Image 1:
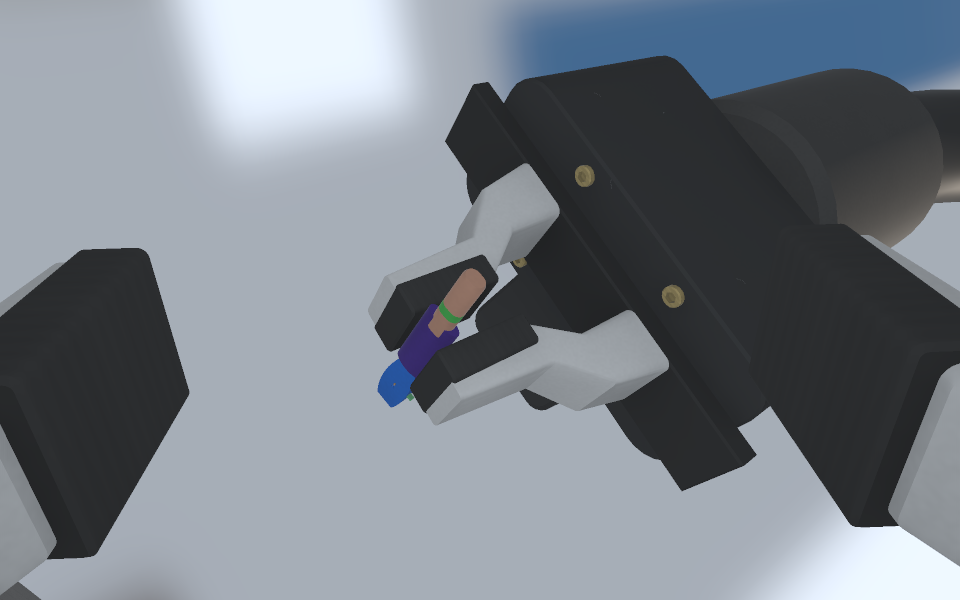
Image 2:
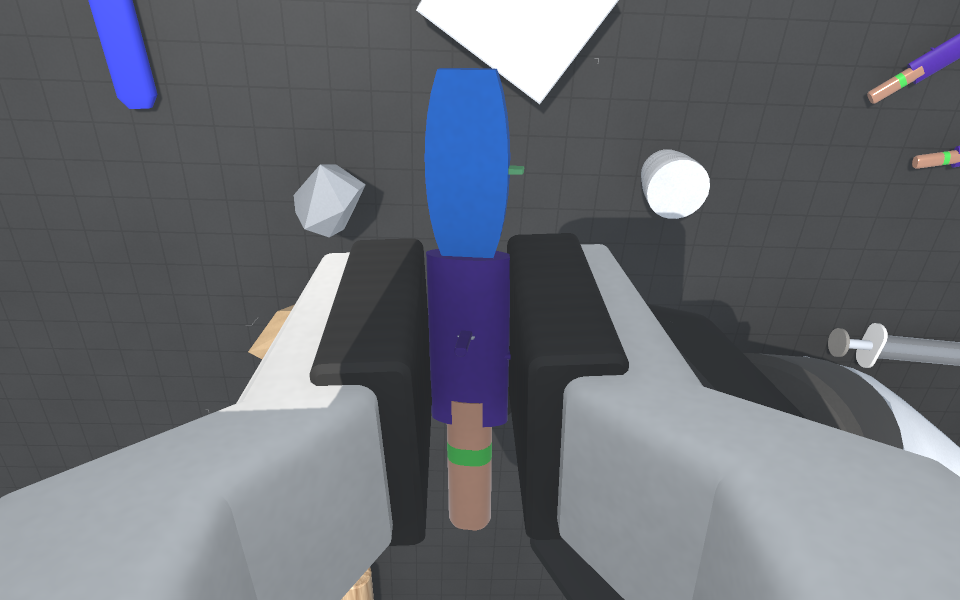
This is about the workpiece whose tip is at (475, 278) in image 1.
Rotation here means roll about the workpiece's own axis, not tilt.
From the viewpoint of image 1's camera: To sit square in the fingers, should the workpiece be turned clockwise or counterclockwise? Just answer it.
clockwise
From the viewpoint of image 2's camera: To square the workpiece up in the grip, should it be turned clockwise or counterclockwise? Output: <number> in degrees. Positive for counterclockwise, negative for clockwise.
9
